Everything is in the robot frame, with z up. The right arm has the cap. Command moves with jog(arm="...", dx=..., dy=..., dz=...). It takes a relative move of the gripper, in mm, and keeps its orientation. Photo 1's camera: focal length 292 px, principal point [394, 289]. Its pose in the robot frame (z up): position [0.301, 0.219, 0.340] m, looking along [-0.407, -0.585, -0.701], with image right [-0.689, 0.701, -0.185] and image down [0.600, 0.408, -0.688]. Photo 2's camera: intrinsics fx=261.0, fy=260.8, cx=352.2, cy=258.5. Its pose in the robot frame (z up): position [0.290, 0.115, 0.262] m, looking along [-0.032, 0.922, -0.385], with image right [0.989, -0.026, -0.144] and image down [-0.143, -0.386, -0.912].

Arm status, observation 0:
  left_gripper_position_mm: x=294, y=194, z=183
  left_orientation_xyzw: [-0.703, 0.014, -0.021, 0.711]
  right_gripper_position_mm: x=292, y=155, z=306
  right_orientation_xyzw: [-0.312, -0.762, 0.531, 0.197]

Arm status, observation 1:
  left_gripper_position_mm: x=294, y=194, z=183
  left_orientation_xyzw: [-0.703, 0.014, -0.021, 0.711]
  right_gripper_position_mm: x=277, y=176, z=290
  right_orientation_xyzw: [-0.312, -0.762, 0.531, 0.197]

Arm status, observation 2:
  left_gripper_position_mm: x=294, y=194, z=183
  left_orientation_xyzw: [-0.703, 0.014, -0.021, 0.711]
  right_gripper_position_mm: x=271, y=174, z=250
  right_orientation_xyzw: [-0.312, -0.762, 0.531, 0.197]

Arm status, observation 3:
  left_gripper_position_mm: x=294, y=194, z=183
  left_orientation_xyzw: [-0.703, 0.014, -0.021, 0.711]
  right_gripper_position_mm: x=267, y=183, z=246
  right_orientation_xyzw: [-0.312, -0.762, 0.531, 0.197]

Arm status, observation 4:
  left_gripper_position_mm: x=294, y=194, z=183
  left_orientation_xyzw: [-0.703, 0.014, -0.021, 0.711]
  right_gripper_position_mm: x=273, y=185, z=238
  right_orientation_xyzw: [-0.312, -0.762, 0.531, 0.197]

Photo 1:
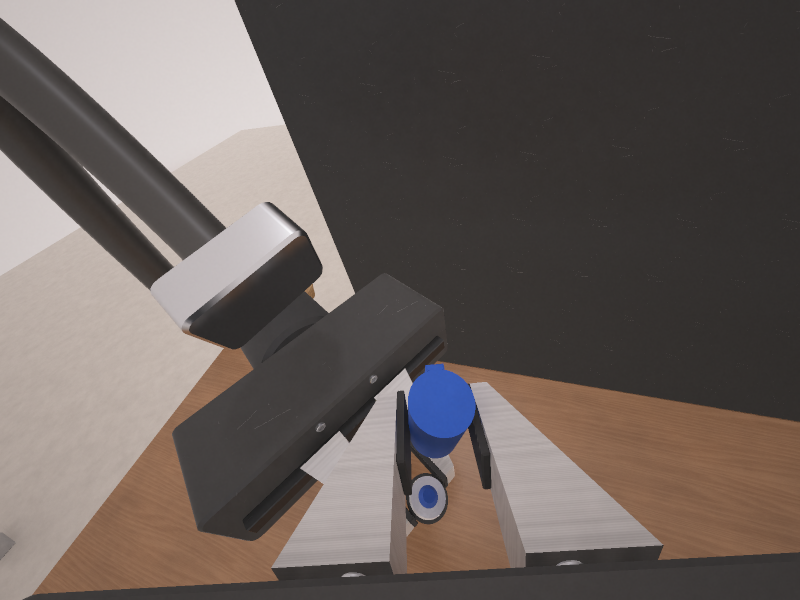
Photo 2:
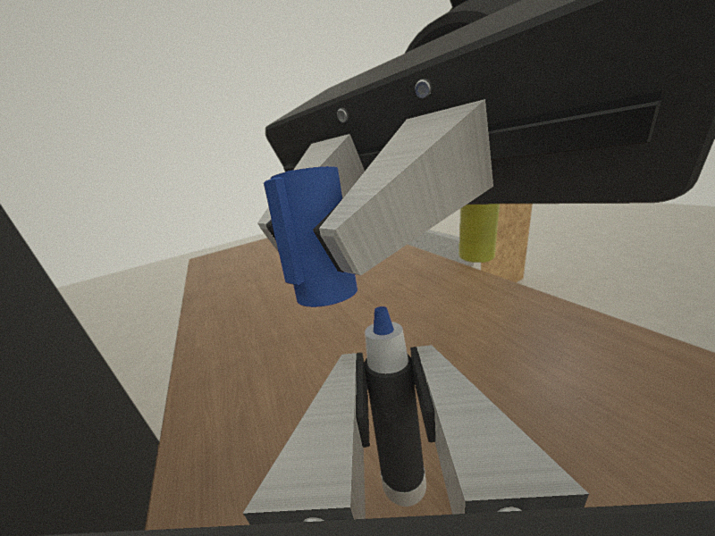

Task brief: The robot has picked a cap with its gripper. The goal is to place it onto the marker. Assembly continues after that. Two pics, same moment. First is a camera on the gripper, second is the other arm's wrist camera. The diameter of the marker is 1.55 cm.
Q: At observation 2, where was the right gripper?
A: x=271, y=174, z=250

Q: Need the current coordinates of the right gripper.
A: x=273, y=185, z=238

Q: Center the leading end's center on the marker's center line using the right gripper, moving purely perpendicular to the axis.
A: jog(arm="right", dx=16, dy=12, dz=-2)
